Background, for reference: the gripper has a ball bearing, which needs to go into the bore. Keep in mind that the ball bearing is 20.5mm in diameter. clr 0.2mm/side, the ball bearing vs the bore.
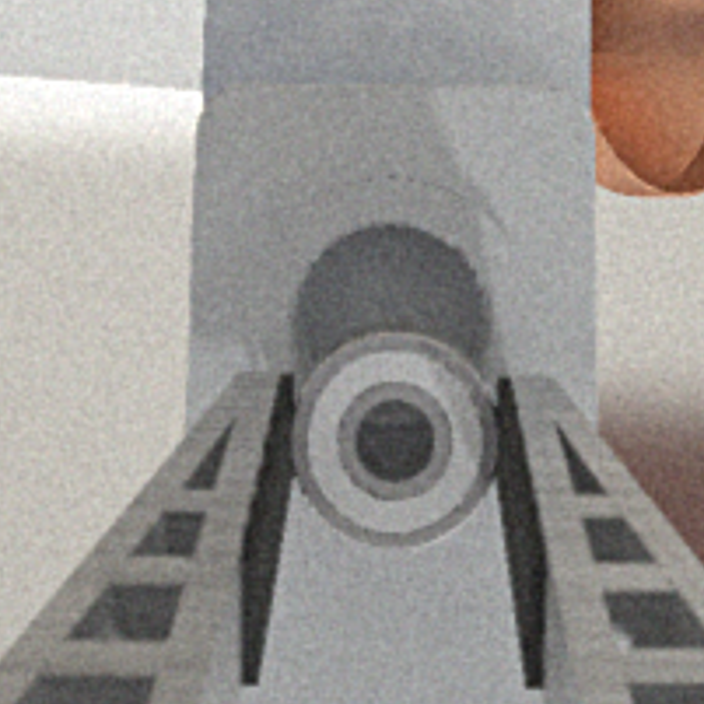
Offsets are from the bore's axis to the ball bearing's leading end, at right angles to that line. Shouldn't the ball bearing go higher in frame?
Yes
